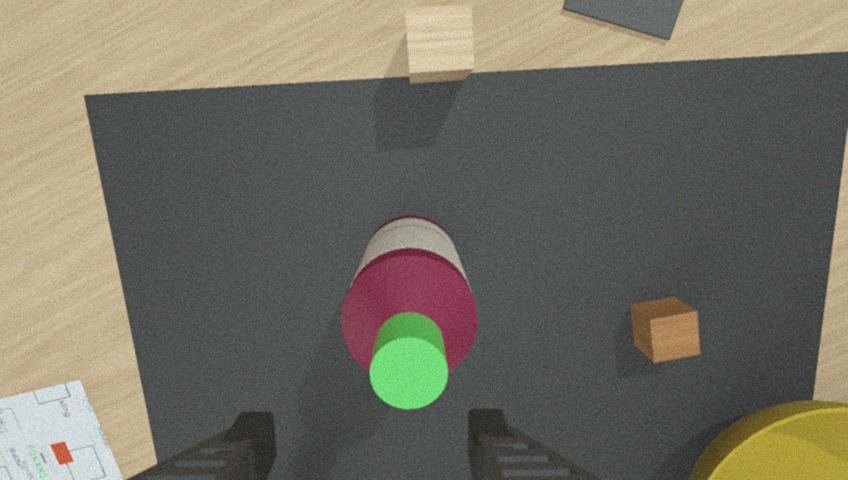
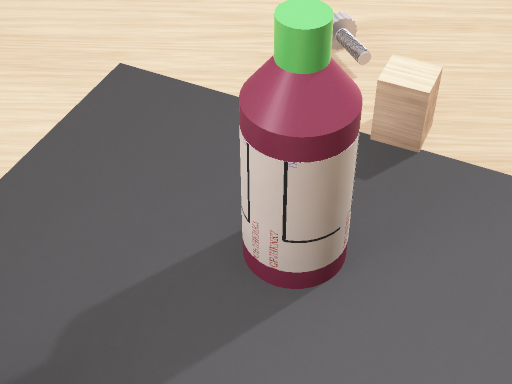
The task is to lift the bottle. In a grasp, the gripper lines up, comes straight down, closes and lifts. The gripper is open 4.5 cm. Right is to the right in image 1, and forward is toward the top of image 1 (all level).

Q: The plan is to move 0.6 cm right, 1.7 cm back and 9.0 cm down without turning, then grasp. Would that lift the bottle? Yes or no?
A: Yes
